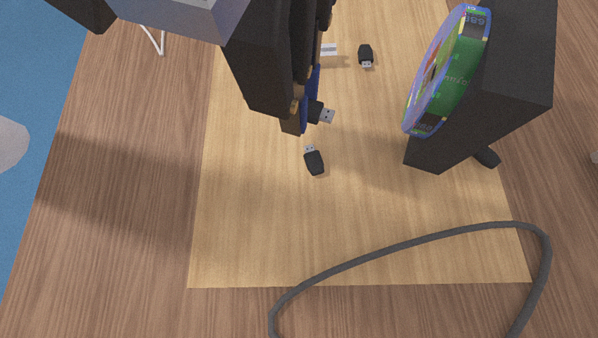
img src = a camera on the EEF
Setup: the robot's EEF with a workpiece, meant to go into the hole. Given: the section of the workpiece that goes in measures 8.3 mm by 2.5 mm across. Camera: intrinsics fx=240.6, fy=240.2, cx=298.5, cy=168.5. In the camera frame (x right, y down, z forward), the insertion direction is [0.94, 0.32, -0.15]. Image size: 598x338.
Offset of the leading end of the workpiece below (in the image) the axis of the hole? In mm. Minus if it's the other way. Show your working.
Tip at (333, 117), hole at (433, 72)
Gap along the axis ≈ 43.8 mm
Pushed straight in, it lands at (416, 142)
Its miss has a component of 72.4 px toward the bottom of the picture
Scale that way ≈ 2.05 px/mm
Offset = 72.4 / 2.05 = 35.3 mm
=> 35.3
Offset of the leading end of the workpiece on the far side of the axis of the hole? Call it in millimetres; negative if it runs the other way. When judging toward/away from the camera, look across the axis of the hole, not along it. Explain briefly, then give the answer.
Tip at (333, 117), hole at (433, 72)
Gap along the axis ≈ 43.8 mm
Pushed straight in, it lands at (416, 142)
Its miss has a component of 12.6 px to the near side
Scale that way ≈ 0.46 px/mm
Offset = 12.6 / 0.46 = 27.4 mm
=> -27.4
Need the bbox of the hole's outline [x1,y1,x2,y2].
[431, 65, 436, 79]
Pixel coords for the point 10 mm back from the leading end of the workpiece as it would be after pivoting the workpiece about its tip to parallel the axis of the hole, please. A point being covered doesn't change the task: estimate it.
(315, 111)
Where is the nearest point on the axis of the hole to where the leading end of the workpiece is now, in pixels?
(357, 53)
